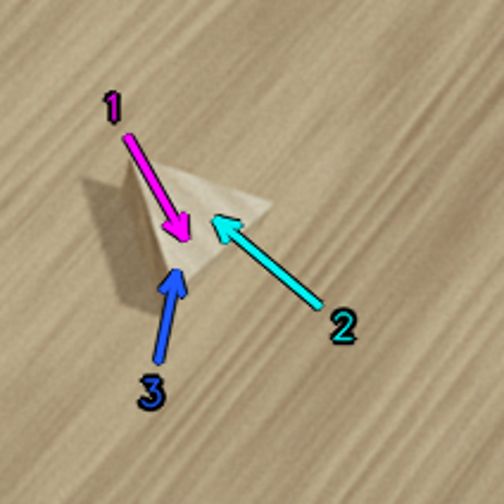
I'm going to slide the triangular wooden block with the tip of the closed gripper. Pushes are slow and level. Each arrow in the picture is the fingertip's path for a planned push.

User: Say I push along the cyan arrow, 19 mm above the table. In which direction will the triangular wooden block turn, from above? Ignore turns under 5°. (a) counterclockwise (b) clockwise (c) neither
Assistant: a
